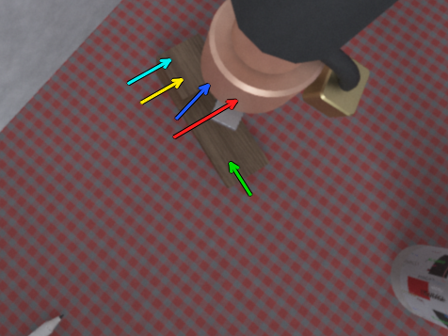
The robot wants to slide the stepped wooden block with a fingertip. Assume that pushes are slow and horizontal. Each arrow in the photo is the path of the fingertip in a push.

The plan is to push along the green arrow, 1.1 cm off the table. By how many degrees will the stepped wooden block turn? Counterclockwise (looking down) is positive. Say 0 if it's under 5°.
0
